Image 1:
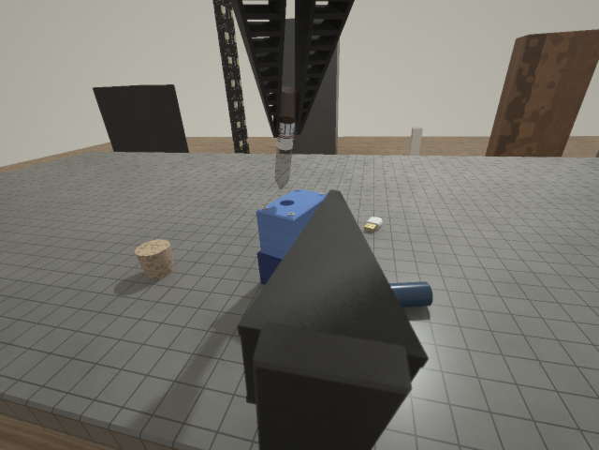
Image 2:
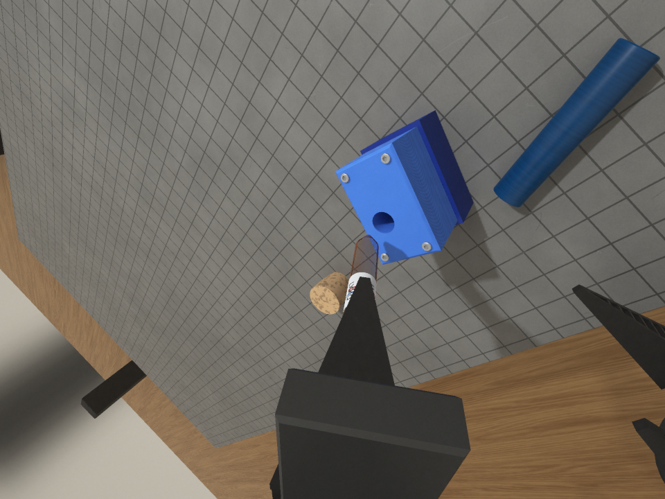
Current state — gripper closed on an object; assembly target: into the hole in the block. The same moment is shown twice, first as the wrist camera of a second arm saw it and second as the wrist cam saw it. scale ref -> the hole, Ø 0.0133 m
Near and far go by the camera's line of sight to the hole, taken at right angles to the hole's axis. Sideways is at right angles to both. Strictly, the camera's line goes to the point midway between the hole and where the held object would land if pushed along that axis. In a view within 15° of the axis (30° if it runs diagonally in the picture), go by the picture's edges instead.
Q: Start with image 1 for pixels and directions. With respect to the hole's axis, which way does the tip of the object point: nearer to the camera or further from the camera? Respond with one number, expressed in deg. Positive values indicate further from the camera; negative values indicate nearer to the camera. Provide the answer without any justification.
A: 19

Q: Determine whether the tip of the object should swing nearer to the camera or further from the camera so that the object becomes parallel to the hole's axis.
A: nearer

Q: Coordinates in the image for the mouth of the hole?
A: (286, 202)

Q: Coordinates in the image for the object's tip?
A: (281, 188)

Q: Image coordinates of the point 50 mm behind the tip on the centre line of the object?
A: (285, 135)

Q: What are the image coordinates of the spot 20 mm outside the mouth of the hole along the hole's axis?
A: (285, 181)

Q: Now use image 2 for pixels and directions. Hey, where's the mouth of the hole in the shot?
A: (383, 222)

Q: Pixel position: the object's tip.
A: (368, 236)

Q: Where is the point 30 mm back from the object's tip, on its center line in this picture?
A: (364, 268)

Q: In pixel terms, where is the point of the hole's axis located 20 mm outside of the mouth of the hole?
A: (368, 238)

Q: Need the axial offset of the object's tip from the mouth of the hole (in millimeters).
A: 13 mm

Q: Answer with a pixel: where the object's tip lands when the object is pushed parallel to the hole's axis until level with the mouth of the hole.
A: (377, 226)

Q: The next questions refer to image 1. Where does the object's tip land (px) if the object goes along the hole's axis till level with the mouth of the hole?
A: (282, 202)

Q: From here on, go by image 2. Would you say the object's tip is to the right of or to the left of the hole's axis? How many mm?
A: left, 1 mm
